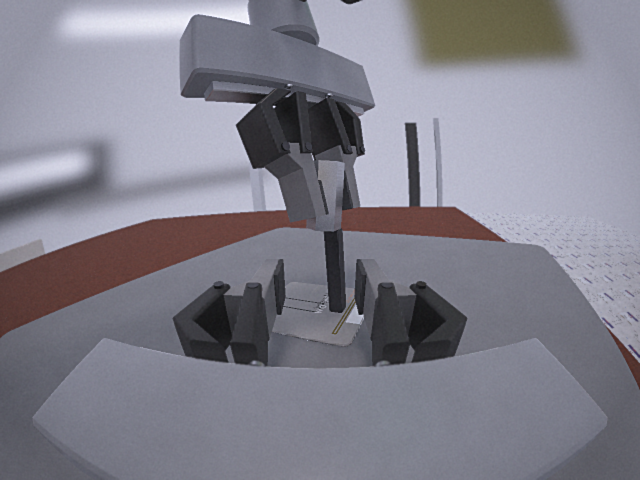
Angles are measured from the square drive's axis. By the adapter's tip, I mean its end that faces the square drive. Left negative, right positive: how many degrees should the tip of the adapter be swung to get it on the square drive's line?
7°
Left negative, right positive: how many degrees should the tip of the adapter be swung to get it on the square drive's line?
7°
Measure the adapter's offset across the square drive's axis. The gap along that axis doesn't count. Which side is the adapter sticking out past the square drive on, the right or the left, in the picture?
left
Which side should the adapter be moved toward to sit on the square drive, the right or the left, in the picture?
right
